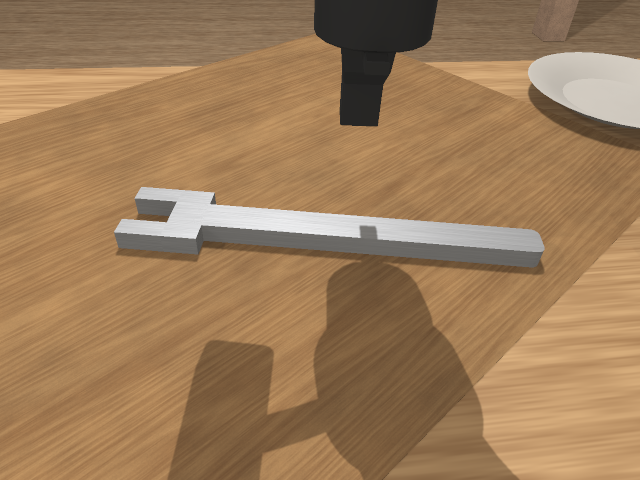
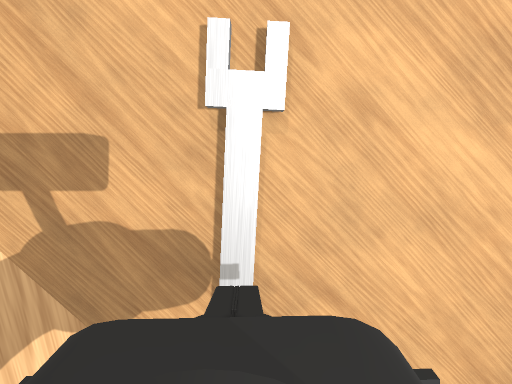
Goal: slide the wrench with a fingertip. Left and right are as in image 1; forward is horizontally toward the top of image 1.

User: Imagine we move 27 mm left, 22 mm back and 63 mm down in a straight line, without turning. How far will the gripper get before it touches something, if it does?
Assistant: All the way
